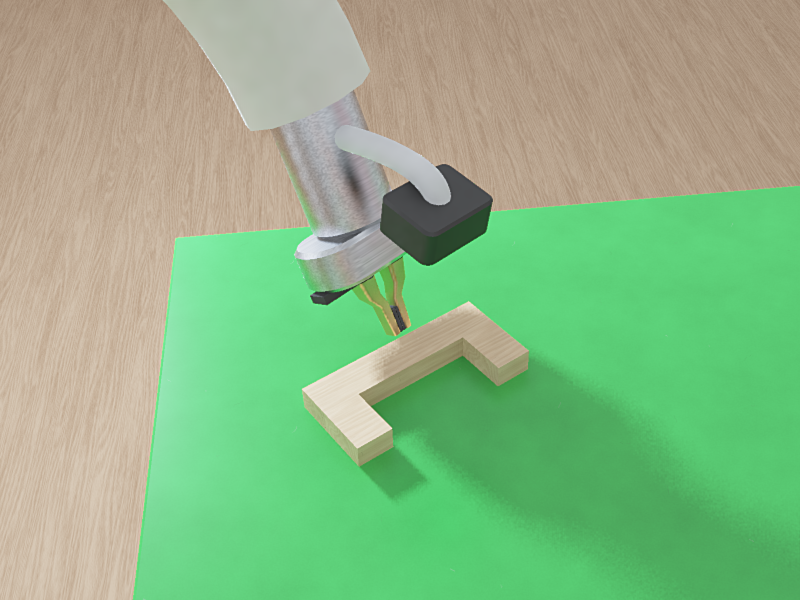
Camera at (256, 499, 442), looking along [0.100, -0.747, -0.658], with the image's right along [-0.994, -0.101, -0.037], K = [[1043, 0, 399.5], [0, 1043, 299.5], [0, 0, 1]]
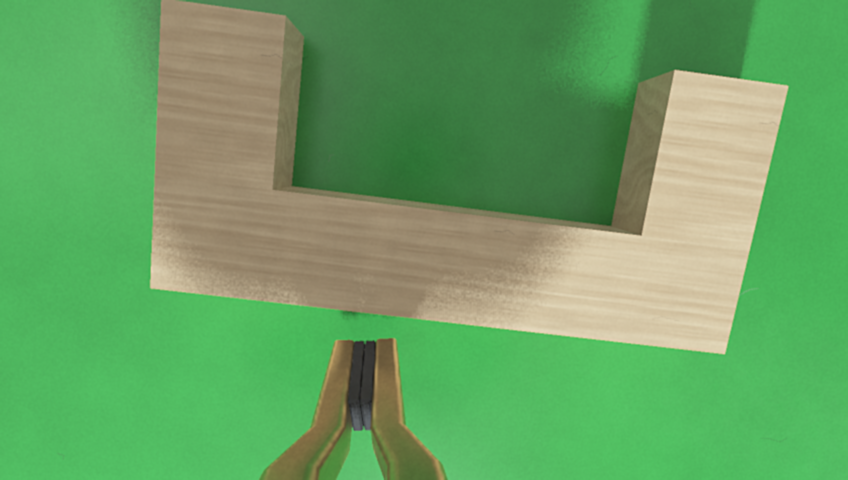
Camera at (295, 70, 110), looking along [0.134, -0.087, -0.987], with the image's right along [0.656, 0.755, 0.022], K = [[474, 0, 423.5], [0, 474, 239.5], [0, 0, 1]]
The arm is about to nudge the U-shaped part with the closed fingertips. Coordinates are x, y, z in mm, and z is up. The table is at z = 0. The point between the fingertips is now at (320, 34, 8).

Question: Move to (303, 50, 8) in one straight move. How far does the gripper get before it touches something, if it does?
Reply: About 7 mm

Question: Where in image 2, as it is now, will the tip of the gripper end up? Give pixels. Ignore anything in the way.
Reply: (370, 255)

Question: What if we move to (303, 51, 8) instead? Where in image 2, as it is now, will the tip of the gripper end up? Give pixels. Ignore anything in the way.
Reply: (372, 250)
